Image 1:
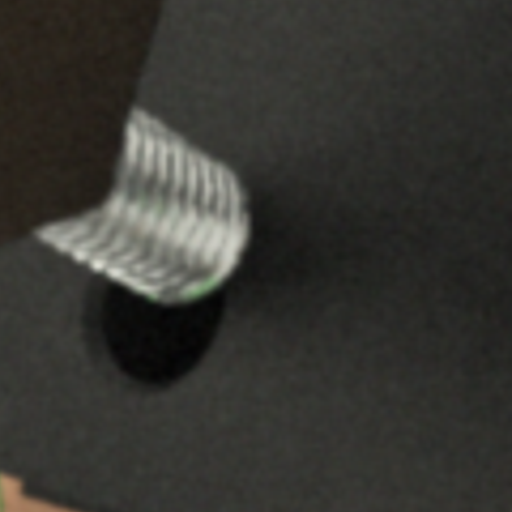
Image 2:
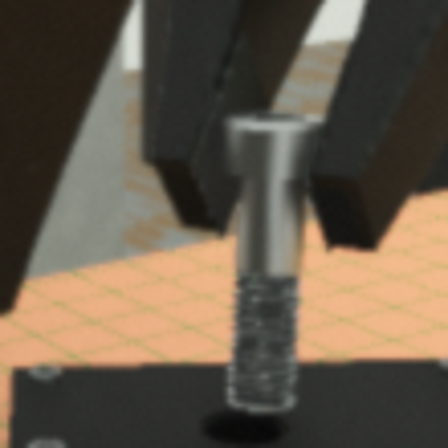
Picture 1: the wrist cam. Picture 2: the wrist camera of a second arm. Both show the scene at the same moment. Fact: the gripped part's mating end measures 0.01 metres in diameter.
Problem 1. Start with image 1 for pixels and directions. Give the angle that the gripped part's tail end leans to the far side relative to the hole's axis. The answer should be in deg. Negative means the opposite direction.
-2
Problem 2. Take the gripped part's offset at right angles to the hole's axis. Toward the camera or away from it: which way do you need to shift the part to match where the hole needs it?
Away
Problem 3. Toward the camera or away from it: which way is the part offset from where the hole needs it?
Toward
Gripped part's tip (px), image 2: (260, 403)
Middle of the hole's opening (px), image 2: (243, 426)
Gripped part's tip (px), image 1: (191, 233)
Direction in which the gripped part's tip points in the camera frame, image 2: [-0.01, 0.97, 0.24]
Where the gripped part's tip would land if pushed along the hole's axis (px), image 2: (260, 413)
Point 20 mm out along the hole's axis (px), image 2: (246, 294)
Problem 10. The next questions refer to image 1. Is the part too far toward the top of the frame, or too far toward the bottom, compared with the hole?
Too far toward the top
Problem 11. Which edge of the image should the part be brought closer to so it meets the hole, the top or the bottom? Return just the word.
bottom
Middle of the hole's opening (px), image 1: (153, 301)
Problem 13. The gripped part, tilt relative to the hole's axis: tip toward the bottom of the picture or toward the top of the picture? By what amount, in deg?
6° down
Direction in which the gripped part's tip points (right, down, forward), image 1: [0.59, 0.30, 0.75]
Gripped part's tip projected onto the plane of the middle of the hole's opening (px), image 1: (206, 238)
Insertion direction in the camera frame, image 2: [0.04, 0.94, 0.33]
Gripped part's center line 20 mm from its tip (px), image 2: (268, 269)
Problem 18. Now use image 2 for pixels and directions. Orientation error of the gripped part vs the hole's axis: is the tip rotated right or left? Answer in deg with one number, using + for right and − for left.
-2
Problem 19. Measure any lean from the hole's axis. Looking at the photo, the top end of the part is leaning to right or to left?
right
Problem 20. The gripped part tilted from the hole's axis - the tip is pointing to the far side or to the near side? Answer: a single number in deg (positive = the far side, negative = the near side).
-6
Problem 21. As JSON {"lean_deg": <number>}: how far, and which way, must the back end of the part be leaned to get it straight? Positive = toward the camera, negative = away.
{"lean_deg": 6}
